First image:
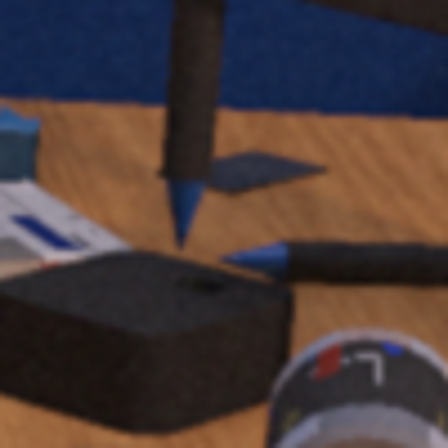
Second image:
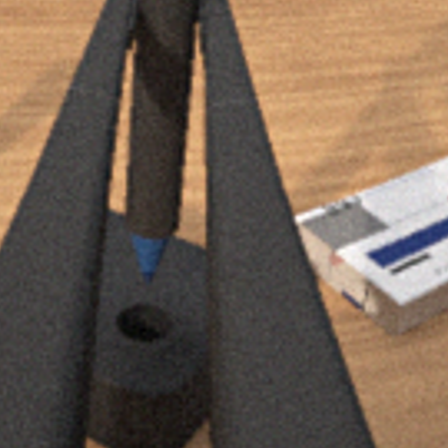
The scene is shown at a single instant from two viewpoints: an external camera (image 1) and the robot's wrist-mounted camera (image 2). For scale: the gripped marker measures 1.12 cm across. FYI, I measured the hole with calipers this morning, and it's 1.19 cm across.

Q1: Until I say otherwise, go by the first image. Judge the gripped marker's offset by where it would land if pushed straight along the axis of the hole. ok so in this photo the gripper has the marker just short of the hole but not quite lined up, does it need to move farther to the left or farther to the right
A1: farther to the right
